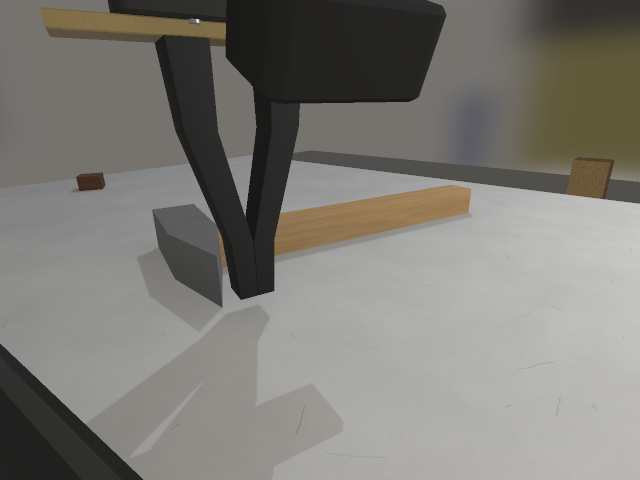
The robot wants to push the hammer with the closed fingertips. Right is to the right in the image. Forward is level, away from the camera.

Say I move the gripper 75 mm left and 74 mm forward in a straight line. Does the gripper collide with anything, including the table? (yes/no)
yes
